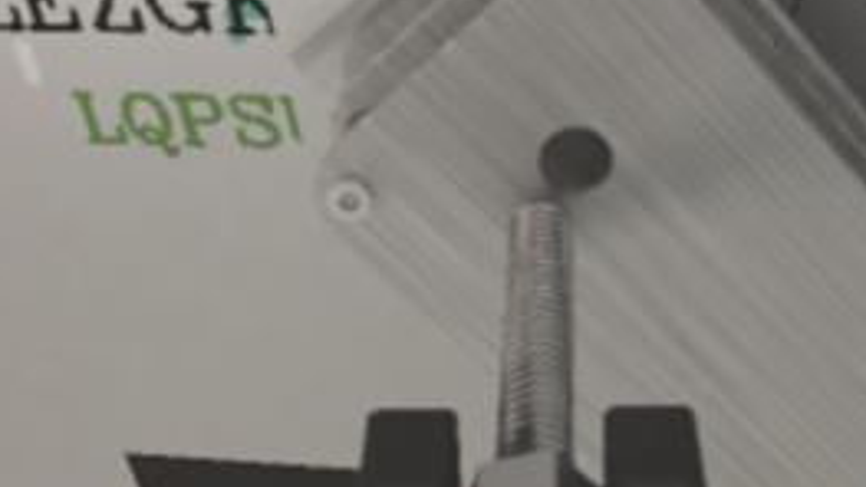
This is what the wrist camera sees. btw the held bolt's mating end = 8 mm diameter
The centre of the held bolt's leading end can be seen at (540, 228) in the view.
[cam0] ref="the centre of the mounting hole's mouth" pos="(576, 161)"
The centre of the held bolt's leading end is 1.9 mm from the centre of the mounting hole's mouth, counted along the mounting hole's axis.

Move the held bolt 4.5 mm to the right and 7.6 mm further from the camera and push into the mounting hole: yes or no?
No. That move goes the wrong way. Tilt the held bolt's tail end 4° nearer to the camera, pivoting on its leading end. Shift the held bolt 4.5 mm to the right and 7.6 mm nearer to the camera. Then push it straight in.
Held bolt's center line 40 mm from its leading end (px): (535, 447)
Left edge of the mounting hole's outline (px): (538, 163)
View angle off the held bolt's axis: 32°
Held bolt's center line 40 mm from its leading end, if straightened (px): (546, 421)
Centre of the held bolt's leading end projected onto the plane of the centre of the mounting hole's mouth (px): (540, 221)
